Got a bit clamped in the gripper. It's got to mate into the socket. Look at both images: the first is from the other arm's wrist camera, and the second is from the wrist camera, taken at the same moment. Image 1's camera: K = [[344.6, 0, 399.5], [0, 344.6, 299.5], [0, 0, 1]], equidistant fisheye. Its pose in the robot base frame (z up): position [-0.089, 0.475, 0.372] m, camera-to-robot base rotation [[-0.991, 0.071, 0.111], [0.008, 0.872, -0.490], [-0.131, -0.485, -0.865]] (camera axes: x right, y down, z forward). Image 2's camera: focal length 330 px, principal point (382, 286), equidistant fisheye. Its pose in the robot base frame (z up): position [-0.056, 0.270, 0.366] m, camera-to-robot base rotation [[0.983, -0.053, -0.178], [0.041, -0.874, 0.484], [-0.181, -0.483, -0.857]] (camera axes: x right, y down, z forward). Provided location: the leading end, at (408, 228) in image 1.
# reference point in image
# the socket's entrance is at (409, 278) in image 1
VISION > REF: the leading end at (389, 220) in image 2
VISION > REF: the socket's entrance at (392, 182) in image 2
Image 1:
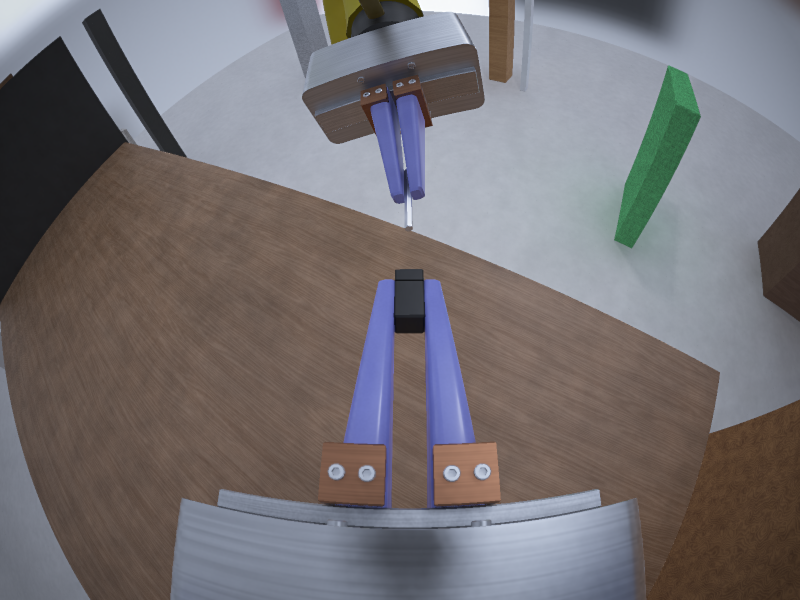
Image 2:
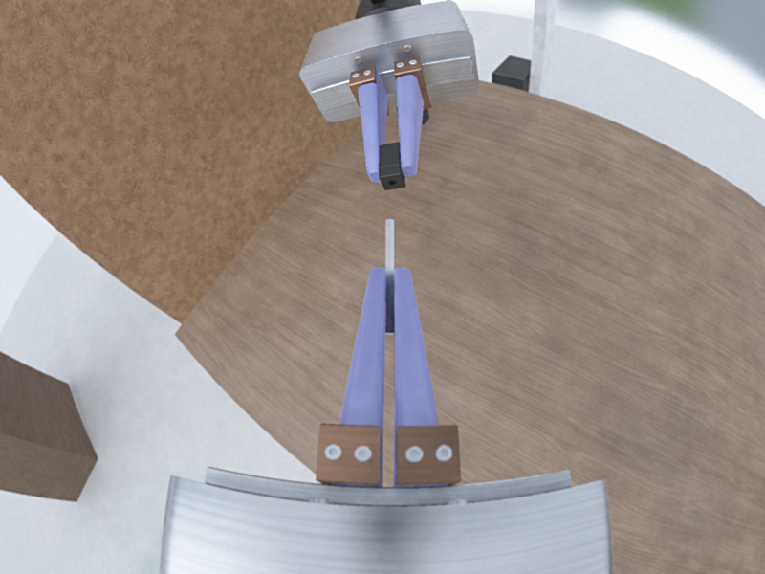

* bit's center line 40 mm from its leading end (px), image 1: (407, 182)
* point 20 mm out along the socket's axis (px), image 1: (409, 246)
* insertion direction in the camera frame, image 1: [-0.01, 0.79, -0.62]
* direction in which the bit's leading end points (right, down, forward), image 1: [-0.01, 0.79, -0.62]
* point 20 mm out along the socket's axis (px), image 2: (392, 214)
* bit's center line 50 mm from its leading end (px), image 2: (390, 327)
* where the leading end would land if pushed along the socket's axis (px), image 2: (389, 176)
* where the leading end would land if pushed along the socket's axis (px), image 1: (408, 270)
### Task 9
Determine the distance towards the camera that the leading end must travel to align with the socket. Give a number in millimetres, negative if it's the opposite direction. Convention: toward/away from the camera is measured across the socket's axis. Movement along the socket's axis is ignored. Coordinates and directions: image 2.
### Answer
-5
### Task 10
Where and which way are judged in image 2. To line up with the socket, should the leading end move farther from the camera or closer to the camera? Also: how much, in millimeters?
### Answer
farther, 5 mm
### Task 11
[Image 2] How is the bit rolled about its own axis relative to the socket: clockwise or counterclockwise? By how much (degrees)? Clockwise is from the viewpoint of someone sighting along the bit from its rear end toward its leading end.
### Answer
Unclear from this view: somewhere between 26° clockwise and 9° counterclockwise. I'd look again from closer, or from another side.
